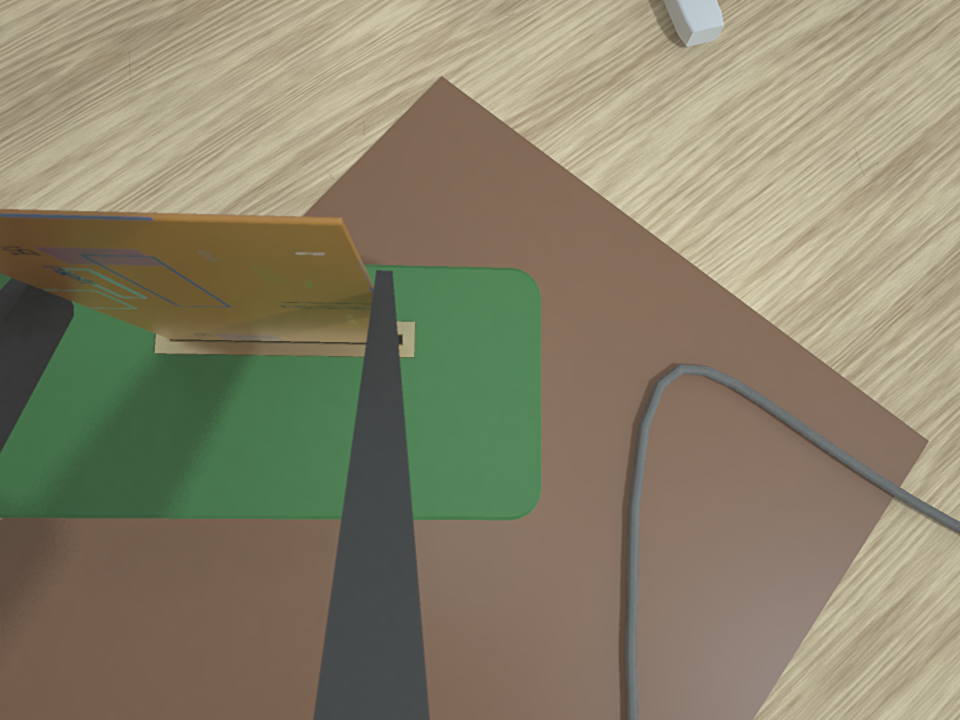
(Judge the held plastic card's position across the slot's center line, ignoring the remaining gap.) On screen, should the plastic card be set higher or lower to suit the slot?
higher
